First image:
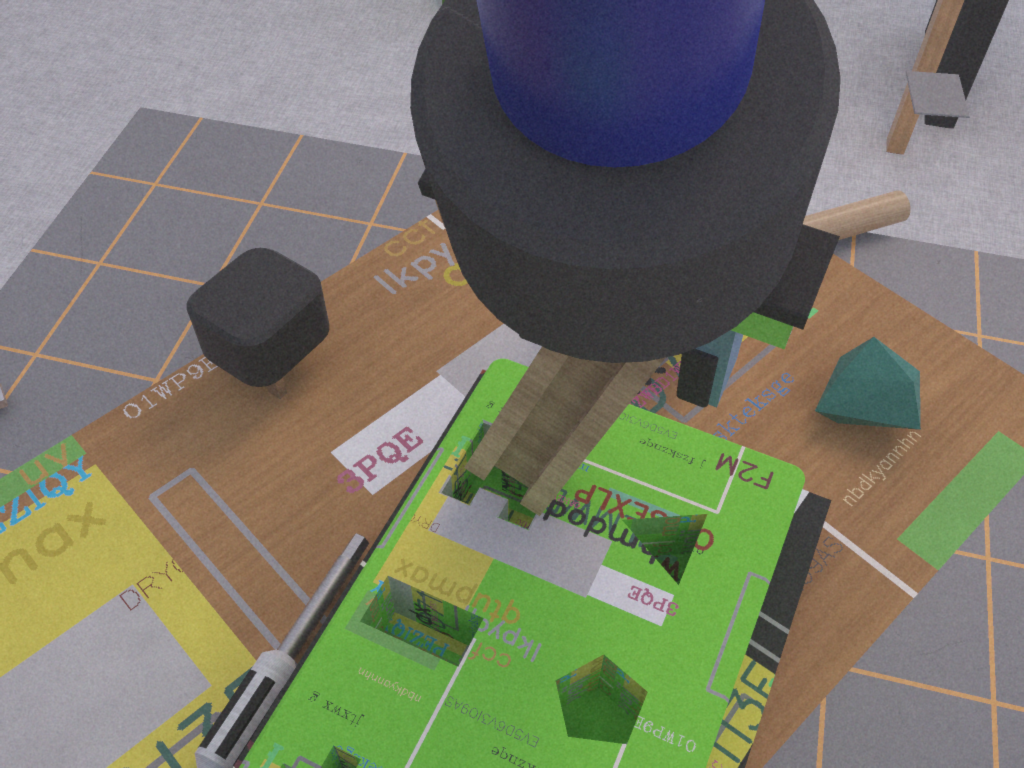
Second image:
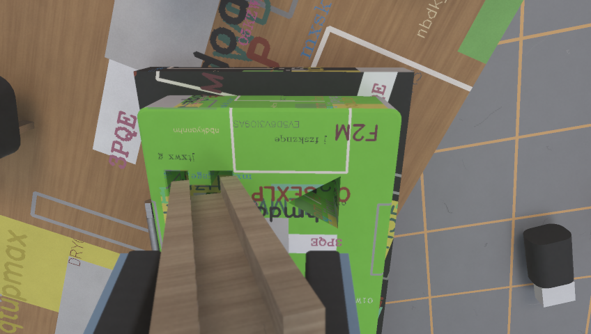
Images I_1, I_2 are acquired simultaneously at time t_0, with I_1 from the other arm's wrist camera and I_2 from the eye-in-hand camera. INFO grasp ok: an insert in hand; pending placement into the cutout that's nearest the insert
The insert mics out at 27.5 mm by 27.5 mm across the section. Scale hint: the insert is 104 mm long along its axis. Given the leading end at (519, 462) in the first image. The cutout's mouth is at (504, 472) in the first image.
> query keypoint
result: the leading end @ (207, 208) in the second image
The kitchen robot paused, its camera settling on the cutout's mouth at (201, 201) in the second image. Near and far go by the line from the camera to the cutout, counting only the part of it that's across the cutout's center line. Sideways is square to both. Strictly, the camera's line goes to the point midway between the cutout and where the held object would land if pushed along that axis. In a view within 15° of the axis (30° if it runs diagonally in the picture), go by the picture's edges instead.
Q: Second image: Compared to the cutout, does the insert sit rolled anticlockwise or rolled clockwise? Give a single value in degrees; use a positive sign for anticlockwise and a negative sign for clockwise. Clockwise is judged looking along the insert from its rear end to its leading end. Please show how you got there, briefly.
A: Across its leading end, its midline runs from (174, 212) to (237, 204)
Matched to the cutout, that would run from (174, 212) to (237, 204)
So it's rolled about 0°
So: 0

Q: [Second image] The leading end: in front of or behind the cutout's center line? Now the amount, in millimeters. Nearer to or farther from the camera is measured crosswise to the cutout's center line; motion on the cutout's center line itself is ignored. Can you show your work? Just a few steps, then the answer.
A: The second image: leading end at (207, 208), cutout at (201, 201)
The first image: leading end at (519, 462), cutout at (504, 472)
Let g be the gap along the axis, d the offset away from the second image's camera, and s the offset to the right in the second image
s ≈ 3.6 mm
In the second image it looks 1.6 mm out along the axis: 0.53 g + 0.85 d - 0.02 s = 1.6
In the first image it looks 3.3 mm out along the axis: 0.54 g - 0.47 d - 0.7 s = 3.3
Solving: g = 8.1 mm, d = -3.1 mm
So: in front, 3.1 mm

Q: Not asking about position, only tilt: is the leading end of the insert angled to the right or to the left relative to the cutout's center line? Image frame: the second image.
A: left

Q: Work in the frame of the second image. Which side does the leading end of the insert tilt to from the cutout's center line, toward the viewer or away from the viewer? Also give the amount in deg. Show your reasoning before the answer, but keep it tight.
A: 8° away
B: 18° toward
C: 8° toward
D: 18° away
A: Leading end at (207, 208)
50 mm back along its center line: (217, 257)
If it were straight, that would be at (165, 287)
The difference has a component of 40.9 px toward the viewer
At about 2.6 px/mm, that's 40.9 / 2.6 = 15.7 mm
Its rear end leans asin(15.7 / 50) = 18° that way, so its leading end points away from the viewer
So: D
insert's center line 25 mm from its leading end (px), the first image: (550, 418)
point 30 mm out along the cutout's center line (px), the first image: (504, 418)
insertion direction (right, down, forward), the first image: [-0.01, 0.61, 0.79]
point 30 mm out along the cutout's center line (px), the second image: (180, 237)
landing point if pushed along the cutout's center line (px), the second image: (211, 200)
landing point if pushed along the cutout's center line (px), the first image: (519, 476)

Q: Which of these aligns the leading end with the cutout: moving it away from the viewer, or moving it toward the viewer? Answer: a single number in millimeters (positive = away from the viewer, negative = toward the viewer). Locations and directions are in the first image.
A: 1.2

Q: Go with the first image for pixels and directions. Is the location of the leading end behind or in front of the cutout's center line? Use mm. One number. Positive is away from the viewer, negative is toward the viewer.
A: -1.2
